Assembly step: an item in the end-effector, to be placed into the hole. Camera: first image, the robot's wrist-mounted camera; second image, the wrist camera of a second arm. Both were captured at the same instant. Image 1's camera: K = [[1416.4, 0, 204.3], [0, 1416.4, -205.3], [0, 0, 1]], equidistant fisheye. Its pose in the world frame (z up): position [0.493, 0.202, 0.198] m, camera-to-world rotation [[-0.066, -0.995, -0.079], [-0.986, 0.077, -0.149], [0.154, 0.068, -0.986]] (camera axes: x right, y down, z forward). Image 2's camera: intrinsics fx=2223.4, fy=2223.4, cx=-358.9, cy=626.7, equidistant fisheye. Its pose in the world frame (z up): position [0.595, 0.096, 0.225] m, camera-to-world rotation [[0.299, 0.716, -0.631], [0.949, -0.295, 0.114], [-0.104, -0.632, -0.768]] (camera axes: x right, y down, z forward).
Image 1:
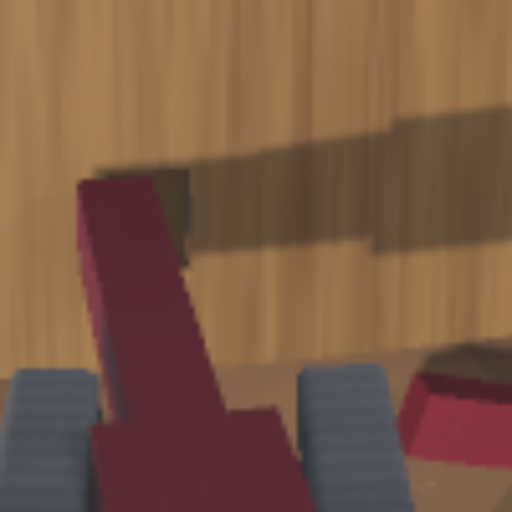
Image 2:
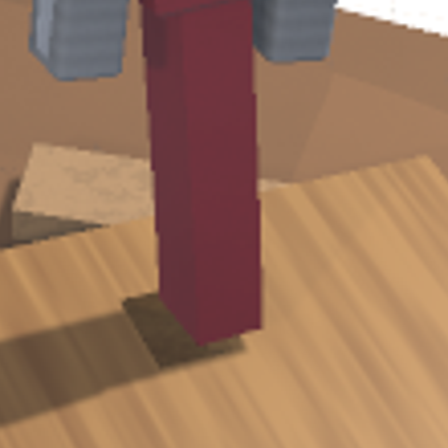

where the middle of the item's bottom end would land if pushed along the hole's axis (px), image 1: (113, 216)
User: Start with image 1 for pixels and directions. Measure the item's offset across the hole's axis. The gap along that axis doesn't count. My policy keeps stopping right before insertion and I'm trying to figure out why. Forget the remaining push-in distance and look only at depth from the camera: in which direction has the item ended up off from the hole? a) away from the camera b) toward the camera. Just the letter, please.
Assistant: b
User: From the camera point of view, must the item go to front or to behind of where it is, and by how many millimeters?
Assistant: To behind, 1.7 mm
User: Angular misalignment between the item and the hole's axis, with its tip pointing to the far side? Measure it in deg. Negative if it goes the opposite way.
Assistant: -11
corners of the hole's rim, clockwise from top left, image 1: (105, 172), (190, 168), (191, 268), (108, 273)
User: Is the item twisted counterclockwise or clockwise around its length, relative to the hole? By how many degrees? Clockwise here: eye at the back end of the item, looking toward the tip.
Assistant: 1 deg counterclockwise
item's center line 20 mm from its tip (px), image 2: (203, 156)
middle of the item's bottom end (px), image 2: (210, 313)
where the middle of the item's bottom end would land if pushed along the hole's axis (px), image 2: (210, 322)
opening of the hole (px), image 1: (149, 221)
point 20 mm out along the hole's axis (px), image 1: (174, 296)
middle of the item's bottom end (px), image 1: (114, 220)
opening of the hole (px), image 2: (176, 325)
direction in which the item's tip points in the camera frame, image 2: [0.18, 0.75, 0.64]
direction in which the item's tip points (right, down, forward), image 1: [-0.19, -0.26, 0.95]
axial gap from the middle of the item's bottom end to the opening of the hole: 1.3 mm
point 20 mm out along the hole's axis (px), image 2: (188, 186)
